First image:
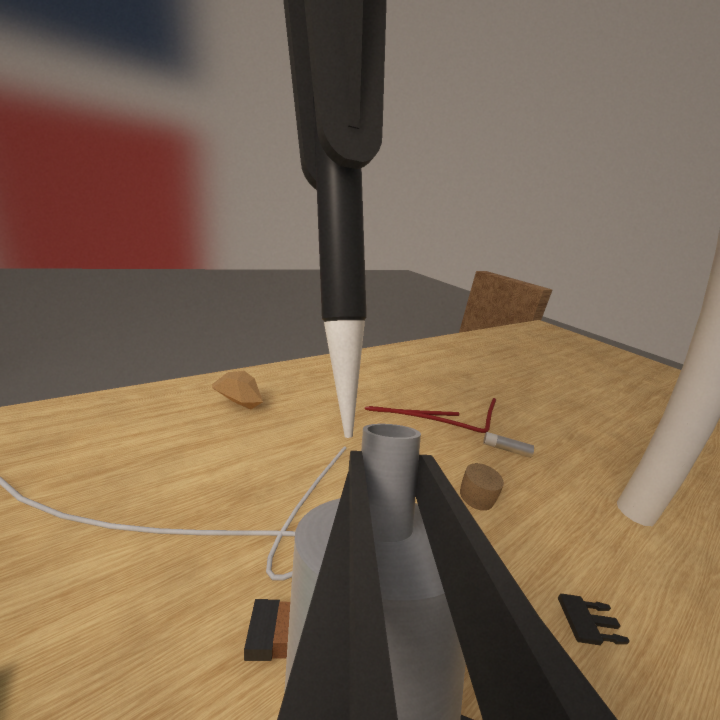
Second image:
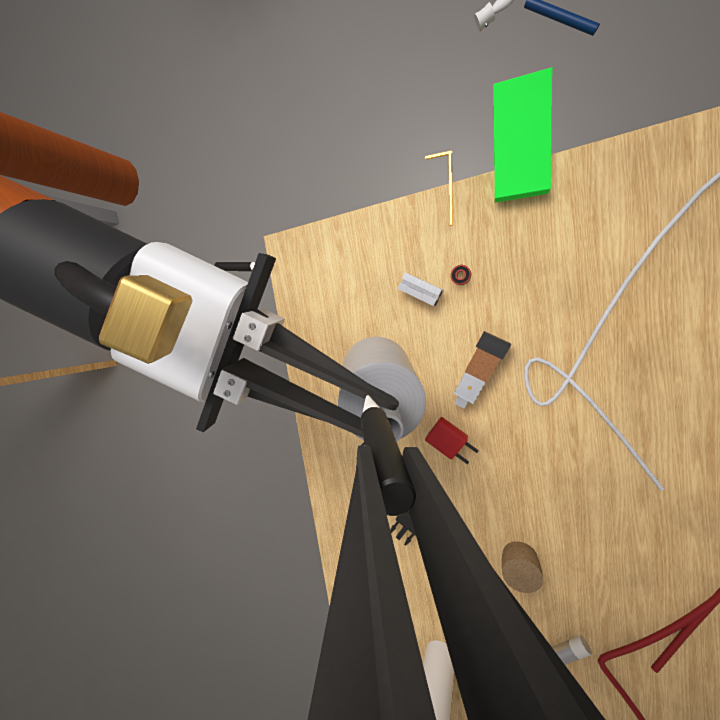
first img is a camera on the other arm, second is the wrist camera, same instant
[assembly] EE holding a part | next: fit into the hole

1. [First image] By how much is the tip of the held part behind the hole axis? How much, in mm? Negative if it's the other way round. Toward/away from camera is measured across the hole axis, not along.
-21.6
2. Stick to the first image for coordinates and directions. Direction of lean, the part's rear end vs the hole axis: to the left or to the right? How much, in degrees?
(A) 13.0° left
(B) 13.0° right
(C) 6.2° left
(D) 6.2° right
C
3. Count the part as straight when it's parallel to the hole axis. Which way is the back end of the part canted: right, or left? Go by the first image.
It's canted left.
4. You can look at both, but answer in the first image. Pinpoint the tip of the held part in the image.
(348, 436)
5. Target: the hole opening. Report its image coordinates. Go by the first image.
(391, 430)
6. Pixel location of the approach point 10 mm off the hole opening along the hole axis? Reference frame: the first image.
(393, 402)
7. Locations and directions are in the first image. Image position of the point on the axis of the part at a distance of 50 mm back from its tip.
(342, 263)
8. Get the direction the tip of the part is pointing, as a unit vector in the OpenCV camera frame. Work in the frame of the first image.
[0.03, 1.00, 0.05]
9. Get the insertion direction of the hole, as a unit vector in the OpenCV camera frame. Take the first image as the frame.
[-0.07, 1.00, 0.05]
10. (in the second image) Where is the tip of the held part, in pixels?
(367, 397)
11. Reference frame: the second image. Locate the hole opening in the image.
(386, 430)
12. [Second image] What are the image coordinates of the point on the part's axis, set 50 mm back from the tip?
(377, 432)
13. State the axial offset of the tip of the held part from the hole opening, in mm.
2.5 mm
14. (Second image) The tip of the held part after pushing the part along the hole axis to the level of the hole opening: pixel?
(367, 395)
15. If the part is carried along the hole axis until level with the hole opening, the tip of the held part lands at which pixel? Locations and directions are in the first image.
(348, 445)
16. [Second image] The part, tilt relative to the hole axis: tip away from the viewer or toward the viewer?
away
